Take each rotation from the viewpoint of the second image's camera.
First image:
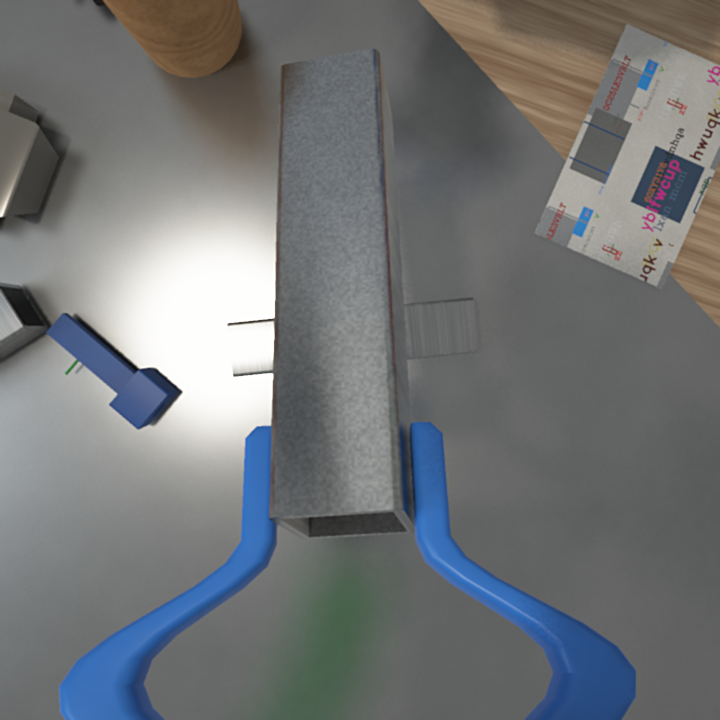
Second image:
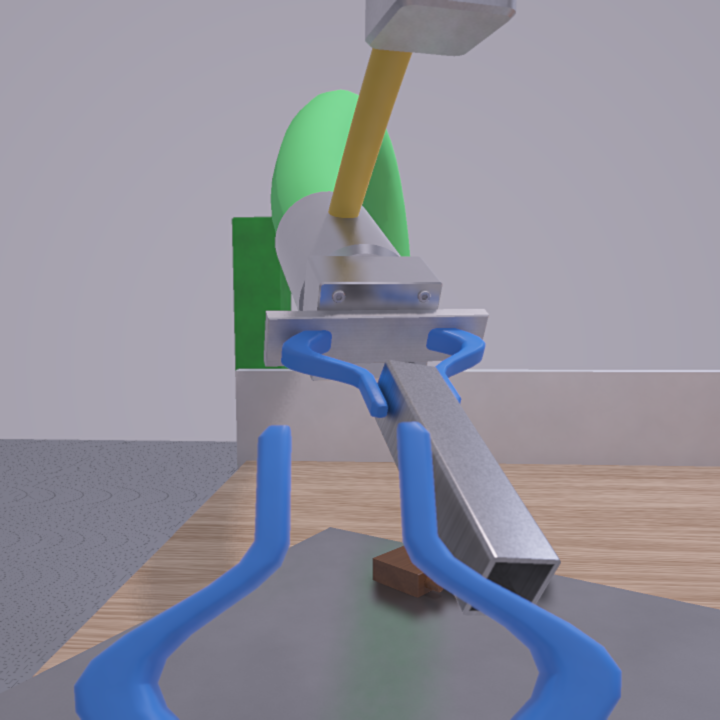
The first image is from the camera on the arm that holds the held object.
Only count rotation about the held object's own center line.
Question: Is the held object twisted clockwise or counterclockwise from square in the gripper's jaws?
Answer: Clockwise
